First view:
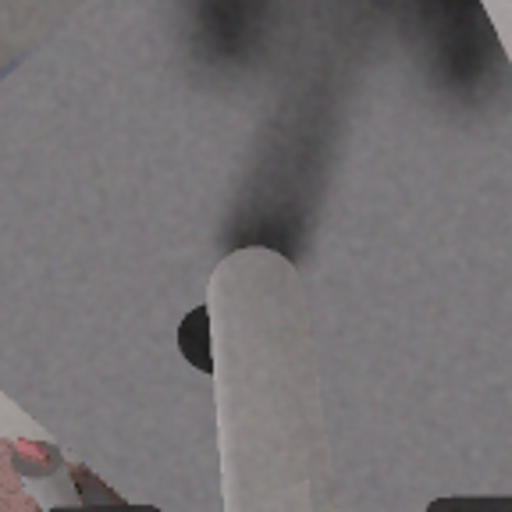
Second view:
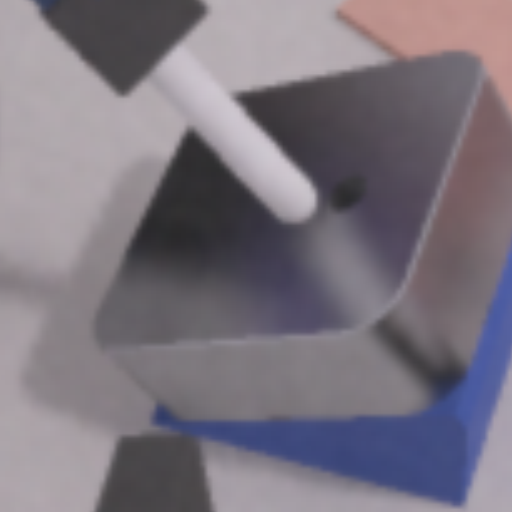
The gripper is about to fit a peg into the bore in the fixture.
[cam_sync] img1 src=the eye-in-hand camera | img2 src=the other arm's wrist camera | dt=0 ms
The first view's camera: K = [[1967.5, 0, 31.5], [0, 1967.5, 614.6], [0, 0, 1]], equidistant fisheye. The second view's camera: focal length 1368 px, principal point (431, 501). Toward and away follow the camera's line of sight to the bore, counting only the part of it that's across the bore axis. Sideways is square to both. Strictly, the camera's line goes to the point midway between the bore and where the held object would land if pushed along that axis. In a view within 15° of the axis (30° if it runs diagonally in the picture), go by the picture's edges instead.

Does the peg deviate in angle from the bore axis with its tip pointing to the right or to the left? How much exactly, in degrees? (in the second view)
Right, 5°
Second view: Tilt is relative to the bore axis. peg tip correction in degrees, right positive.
-5
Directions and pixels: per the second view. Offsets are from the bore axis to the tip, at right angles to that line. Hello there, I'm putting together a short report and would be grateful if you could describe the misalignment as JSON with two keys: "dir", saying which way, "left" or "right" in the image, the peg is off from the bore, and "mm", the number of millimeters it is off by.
{"dir": "left", "mm": 8}
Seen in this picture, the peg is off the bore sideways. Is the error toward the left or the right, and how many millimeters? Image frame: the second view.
Toward the left, 8 mm
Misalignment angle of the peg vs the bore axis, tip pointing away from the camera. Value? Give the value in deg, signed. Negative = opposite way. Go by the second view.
-8
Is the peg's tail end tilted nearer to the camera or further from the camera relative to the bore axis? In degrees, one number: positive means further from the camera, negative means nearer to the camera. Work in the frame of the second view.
8
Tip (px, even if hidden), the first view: (252, 271)
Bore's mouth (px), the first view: (223, 339)
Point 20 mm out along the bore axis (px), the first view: (201, 487)
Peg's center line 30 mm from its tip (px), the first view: (276, 476)
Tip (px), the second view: (307, 214)
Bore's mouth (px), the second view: (347, 193)
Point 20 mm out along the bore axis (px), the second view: (287, 113)
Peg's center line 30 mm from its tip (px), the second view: (195, 95)
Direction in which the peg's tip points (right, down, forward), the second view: [0.58, 0.54, 0.62]
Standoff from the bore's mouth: 0 mm
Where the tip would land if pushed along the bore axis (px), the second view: (308, 215)
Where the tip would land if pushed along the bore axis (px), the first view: (252, 269)
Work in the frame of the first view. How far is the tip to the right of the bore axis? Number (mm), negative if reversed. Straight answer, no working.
2
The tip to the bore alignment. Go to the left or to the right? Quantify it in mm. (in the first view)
Left, 2 mm
